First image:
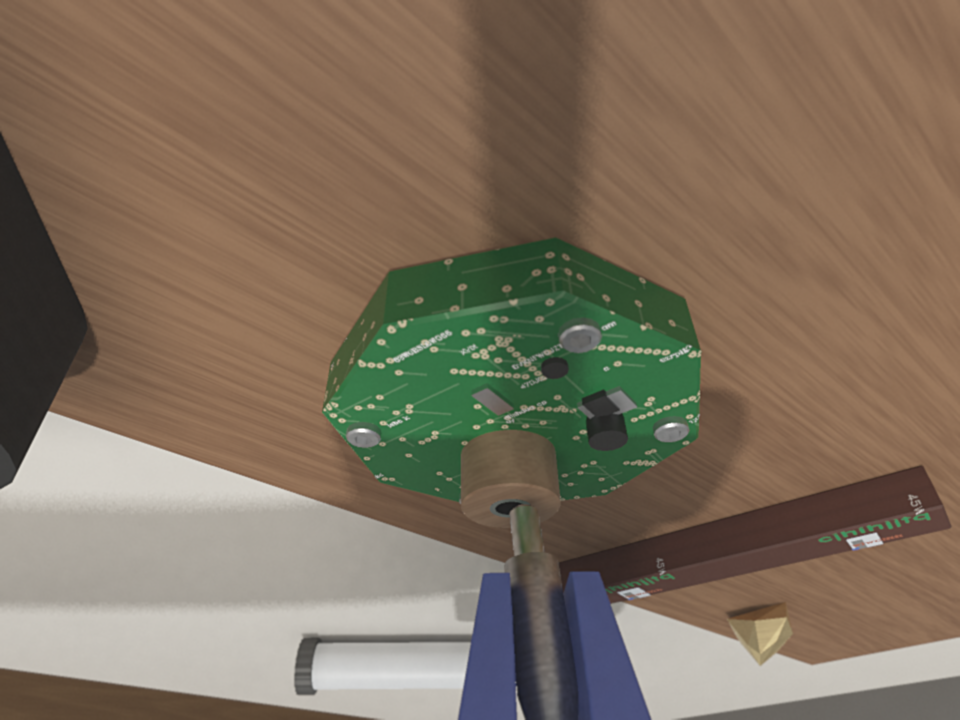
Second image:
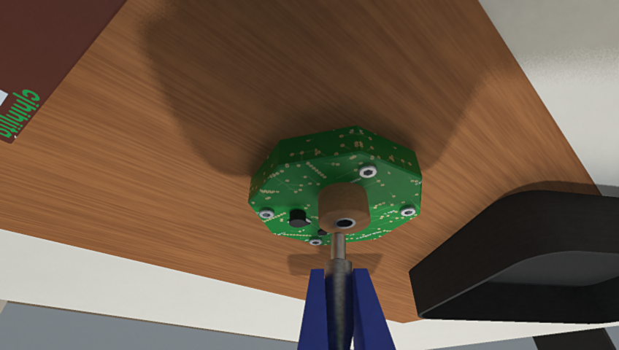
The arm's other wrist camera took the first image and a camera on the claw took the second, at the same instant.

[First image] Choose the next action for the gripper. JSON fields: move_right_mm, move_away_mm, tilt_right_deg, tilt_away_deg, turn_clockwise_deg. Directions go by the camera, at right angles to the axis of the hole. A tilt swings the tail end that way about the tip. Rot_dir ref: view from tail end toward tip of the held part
{"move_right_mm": -2.5, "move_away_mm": 4.1, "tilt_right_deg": -4, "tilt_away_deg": 4, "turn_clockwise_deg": 0}
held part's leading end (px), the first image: (523, 509)
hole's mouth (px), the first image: (510, 508)
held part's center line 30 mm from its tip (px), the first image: (546, 679)
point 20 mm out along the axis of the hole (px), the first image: (515, 612)
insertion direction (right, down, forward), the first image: [-0.01, -0.78, 0.62]
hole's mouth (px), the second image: (344, 223)
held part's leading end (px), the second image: (338, 234)
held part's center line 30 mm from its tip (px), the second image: (338, 321)
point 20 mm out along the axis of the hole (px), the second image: (349, 276)
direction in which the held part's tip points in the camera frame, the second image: [0.05, -0.83, 0.56]
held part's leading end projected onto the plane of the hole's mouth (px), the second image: (337, 228)
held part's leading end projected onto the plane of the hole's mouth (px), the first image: (522, 498)
